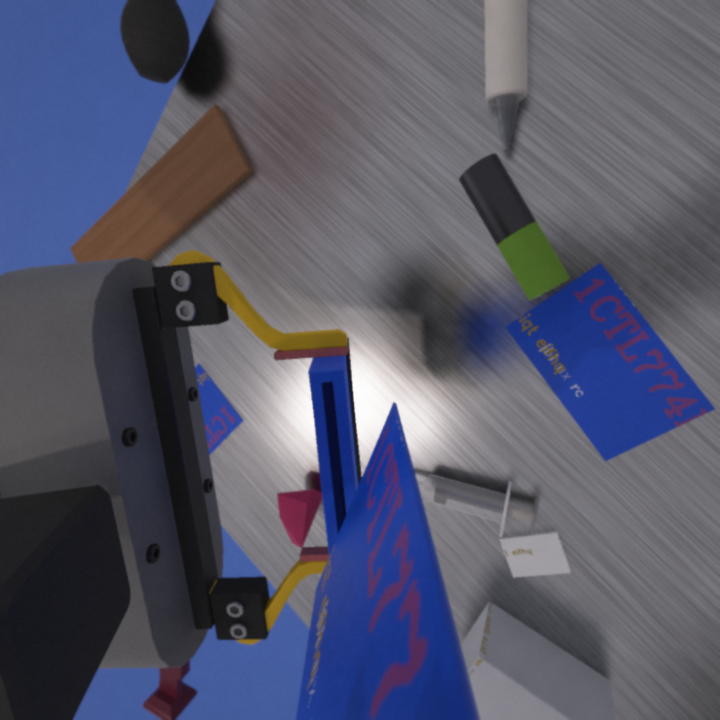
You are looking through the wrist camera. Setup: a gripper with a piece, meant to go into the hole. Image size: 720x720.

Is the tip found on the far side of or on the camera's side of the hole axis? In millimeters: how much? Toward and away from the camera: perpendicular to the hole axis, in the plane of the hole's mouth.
1.6 mm to the far side
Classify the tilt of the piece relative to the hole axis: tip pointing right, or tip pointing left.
right
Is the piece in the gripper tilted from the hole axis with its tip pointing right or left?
right
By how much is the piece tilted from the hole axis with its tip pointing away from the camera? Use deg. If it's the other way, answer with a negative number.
+2
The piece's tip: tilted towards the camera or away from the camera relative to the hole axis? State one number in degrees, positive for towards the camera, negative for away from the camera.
-2
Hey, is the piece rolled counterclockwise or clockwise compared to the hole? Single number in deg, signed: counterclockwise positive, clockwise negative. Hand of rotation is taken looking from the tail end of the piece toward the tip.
-26
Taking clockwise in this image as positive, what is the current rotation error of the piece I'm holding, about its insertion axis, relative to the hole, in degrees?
+26°
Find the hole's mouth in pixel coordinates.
(338, 486)
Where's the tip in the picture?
(354, 498)
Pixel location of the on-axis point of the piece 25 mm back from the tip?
(352, 560)
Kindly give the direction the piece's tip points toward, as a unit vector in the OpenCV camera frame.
[0.01, -0.16, 0.99]
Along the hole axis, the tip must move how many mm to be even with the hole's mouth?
3.3 mm
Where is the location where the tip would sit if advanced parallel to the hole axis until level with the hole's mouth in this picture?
(354, 492)
